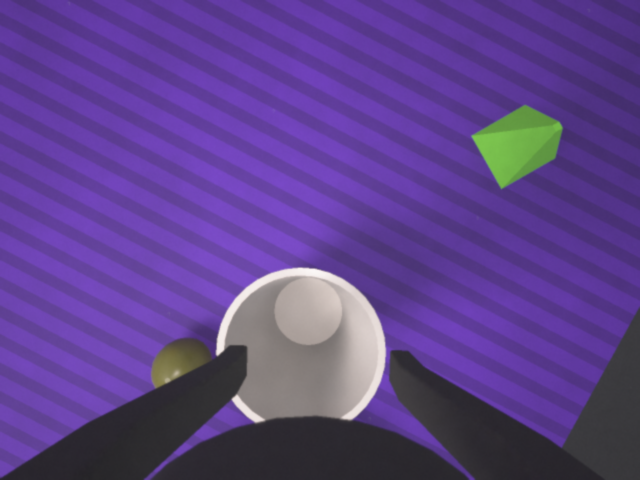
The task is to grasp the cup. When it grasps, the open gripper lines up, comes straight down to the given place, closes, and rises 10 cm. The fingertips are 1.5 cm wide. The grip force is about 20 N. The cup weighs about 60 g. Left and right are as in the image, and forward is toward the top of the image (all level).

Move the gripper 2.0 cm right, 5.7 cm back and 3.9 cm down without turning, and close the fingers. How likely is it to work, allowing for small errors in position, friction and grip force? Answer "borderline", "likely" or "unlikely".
unlikely

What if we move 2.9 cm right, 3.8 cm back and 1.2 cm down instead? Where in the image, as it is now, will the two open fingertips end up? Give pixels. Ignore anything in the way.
[311, 425] and [441, 429]

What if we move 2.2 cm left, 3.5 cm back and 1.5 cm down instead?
[213, 415] and [340, 419]
